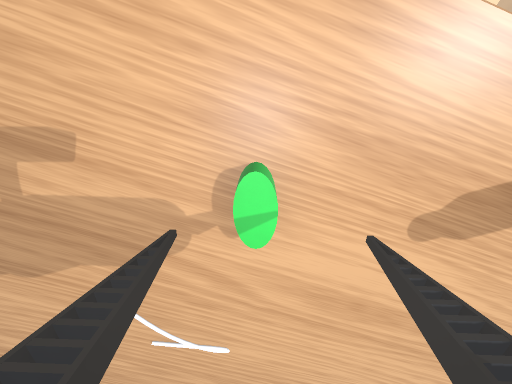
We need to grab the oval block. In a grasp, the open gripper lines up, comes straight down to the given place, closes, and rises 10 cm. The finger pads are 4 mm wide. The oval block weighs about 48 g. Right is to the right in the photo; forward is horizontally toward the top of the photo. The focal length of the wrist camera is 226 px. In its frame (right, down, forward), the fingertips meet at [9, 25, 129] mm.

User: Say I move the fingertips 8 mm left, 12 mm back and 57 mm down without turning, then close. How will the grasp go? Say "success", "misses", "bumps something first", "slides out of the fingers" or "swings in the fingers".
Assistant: success
